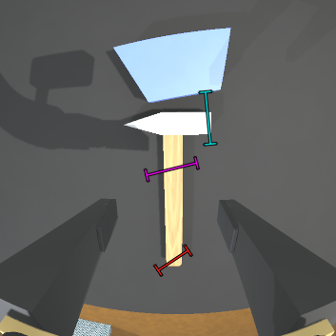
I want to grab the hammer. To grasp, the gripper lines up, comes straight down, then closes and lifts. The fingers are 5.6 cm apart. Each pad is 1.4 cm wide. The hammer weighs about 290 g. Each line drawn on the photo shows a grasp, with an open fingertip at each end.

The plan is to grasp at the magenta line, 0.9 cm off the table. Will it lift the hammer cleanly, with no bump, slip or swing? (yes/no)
yes
